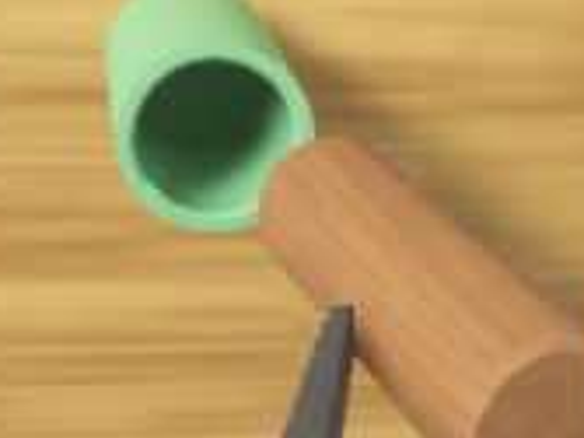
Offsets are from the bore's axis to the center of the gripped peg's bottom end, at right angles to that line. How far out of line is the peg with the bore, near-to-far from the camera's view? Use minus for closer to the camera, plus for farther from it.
+11 mm
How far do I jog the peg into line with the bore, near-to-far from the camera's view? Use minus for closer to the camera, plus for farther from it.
-11 mm
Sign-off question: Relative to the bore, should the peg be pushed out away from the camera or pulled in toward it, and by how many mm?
In toward the camera, 11 mm
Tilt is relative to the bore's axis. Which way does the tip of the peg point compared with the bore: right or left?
Left
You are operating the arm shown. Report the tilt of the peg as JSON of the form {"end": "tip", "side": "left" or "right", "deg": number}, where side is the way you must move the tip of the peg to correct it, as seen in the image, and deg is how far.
{"end": "tip", "side": "right", "deg": 8.2}
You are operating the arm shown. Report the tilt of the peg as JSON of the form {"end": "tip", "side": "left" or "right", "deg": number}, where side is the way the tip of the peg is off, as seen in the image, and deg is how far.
{"end": "tip", "side": "left", "deg": 8.2}
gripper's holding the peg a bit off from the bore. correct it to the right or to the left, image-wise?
to the left
